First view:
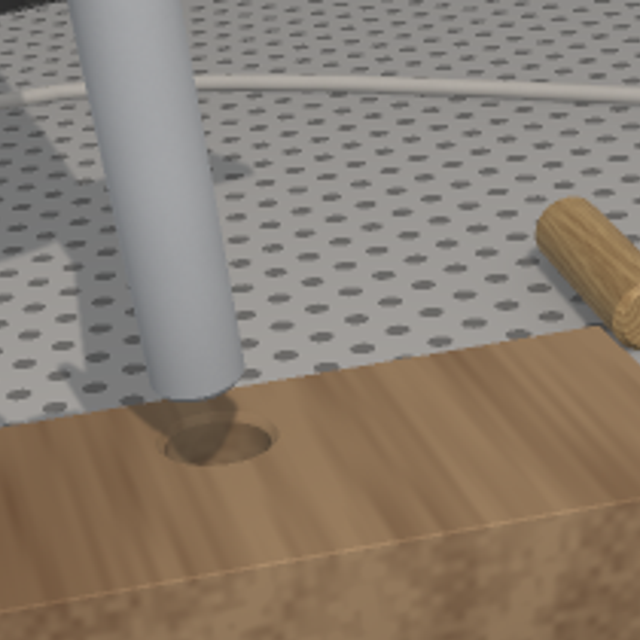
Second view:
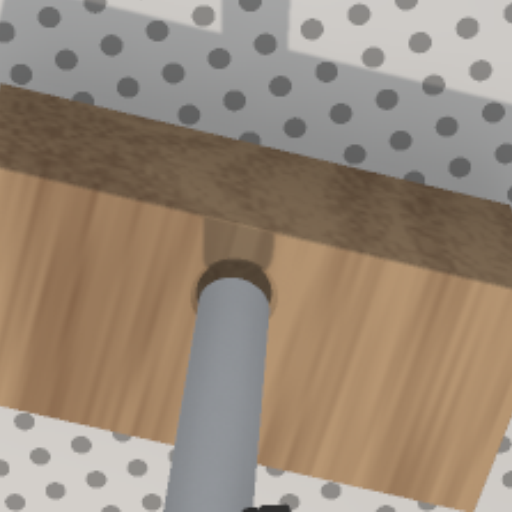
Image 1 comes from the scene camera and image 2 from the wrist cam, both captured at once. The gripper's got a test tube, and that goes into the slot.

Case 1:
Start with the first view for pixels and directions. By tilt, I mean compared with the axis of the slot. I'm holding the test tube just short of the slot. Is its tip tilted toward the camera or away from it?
Away from the camera.
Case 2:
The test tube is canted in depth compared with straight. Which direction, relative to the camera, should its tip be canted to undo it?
Toward the camera
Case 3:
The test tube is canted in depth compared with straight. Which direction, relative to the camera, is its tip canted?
Away from the camera
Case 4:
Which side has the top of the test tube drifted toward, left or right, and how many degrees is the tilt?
Left, 6°
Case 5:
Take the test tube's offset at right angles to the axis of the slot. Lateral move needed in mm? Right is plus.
2.0 mm
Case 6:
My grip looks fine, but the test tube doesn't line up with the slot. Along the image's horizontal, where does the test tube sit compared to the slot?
To the left of it.
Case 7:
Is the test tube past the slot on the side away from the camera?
Yes
